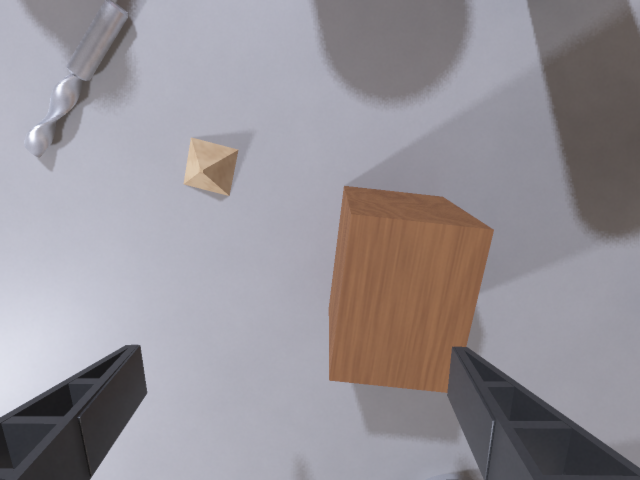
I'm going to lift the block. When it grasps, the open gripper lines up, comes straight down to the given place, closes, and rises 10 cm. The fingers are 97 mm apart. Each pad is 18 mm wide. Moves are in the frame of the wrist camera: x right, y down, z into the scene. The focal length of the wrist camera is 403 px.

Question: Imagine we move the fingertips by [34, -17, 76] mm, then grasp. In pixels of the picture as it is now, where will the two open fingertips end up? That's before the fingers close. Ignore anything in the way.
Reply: [276, 287] and [468, 288]

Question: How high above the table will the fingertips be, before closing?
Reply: 55 mm

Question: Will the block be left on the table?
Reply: No.

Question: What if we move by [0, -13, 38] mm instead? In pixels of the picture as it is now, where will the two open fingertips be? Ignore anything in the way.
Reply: [184, 308] and [419, 309]

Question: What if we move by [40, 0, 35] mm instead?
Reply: [281, 341] and [522, 343]

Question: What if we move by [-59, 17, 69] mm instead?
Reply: [85, 358] and [282, 360]

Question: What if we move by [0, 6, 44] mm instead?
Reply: [189, 349] and [415, 350]

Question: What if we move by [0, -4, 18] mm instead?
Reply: [165, 342] and [432, 343]

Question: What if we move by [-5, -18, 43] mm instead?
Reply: [175, 295] and [403, 296]
